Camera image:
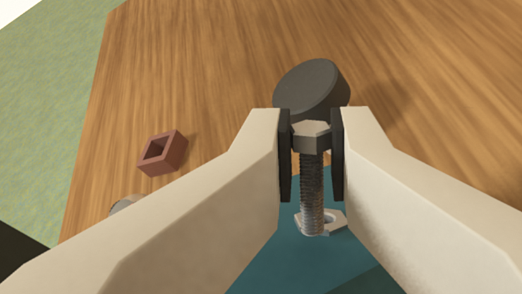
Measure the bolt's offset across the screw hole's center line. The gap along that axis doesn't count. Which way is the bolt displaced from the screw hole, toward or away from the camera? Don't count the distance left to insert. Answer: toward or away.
toward

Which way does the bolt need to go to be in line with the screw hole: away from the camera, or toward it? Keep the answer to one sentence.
It needs to go away from the camera.

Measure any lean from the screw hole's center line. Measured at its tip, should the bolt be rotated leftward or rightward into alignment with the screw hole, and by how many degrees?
Leftward, 2°

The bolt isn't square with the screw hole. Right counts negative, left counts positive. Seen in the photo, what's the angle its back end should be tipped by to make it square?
-2°

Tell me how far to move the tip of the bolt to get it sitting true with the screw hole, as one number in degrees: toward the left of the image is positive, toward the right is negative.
2°

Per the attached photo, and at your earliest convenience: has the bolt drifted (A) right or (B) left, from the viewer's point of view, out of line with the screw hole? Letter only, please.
B

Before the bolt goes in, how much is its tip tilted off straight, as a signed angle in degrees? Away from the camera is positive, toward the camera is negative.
+6°

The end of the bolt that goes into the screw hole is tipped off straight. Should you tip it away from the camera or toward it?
toward
